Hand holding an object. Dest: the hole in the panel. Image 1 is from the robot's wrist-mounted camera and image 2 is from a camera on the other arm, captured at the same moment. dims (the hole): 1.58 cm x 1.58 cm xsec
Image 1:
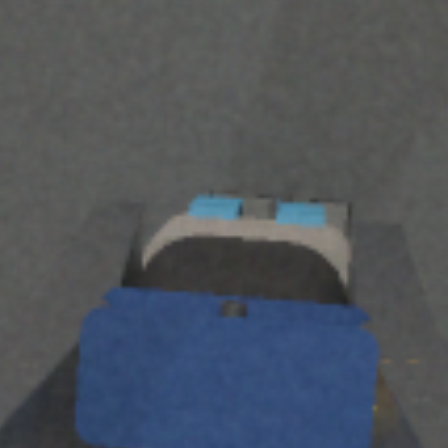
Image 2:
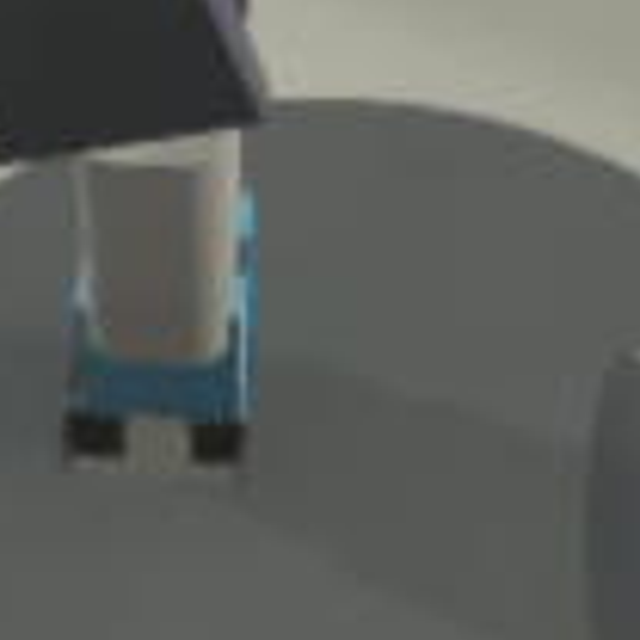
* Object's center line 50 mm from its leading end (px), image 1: [238, 333]
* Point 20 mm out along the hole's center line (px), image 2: [149, 260]
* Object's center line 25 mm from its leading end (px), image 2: [162, 168]
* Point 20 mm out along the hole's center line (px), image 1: [272, 292]
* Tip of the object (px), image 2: [169, 359]
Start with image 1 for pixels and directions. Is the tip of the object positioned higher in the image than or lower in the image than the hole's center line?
Higher
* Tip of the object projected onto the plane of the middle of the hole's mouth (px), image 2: [170, 387]
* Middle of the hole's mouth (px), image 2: [156, 405]
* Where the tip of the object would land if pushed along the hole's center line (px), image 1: [257, 257]
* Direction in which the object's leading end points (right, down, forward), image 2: [0.07, 0.63, 0.77]
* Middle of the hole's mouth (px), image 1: [275, 268]
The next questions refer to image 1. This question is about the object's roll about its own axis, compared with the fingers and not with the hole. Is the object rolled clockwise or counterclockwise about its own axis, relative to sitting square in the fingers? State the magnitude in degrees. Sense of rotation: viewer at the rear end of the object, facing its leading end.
0°
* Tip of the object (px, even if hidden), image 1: [256, 262]
